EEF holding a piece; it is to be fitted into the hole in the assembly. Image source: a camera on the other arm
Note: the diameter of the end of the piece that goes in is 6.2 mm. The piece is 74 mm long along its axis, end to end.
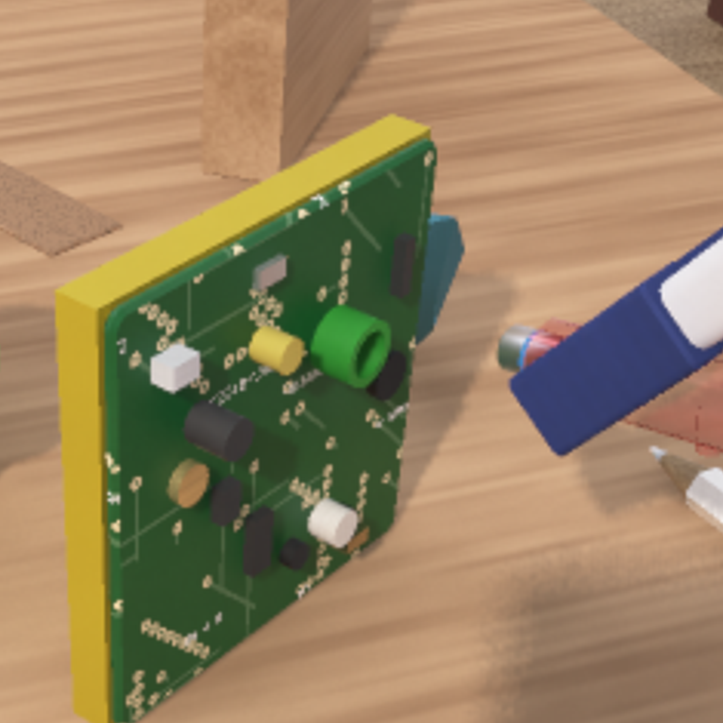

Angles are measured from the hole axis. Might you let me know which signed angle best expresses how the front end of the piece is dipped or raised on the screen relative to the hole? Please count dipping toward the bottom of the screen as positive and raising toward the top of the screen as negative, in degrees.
+5°

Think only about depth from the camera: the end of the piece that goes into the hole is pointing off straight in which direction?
Away from the camera

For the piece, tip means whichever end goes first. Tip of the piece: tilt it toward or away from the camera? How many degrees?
Toward, 11°

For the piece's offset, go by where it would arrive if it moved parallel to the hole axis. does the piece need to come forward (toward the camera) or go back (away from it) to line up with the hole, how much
back, 5.1 mm

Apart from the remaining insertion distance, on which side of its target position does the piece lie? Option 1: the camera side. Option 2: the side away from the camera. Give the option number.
1

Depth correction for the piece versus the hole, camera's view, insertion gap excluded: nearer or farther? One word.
farther

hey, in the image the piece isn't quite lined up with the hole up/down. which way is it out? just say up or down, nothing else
up

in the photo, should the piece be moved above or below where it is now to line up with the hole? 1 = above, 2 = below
2
